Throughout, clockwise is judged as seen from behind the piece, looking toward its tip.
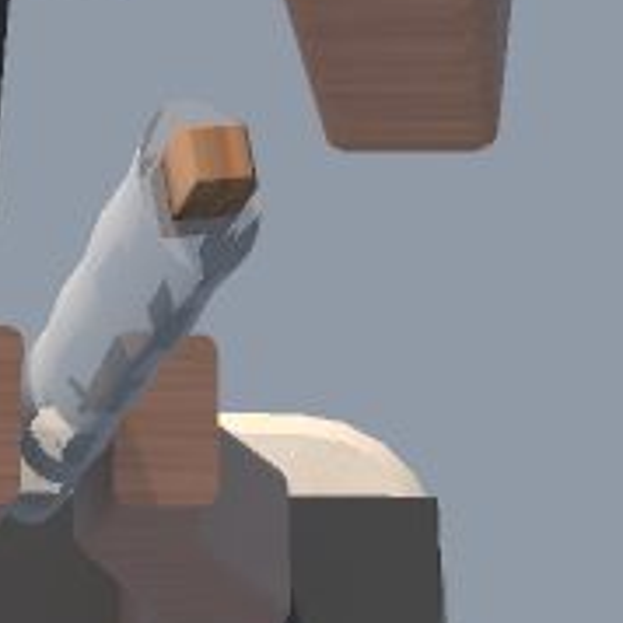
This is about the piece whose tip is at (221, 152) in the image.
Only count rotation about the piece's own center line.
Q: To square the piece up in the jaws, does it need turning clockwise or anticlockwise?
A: Anticlockwise
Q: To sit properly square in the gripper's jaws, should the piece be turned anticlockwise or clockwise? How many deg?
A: Anticlockwise, 10°
